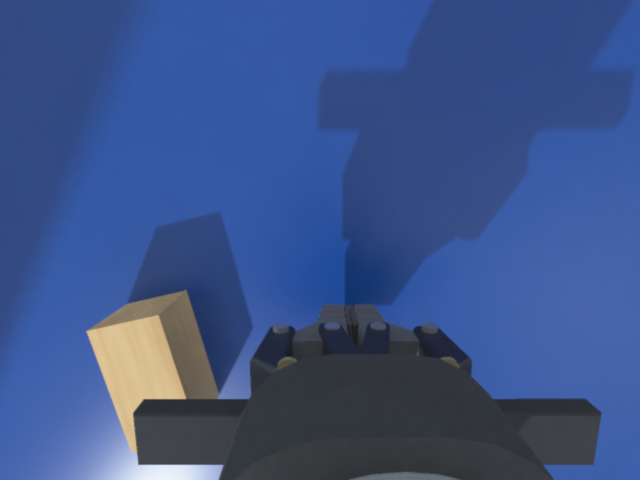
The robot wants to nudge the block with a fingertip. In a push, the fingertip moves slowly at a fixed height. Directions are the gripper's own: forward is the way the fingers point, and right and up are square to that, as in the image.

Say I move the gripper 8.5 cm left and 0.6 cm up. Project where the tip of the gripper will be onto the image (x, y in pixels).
(116, 319)

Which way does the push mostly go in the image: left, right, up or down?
left

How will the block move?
It slides, and turns counterclockwise by about 60° (seen from above).

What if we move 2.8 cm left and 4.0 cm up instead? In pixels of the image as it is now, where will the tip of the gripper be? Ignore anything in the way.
(268, 226)

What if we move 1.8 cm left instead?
(299, 333)

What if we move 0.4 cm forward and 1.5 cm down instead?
(346, 365)
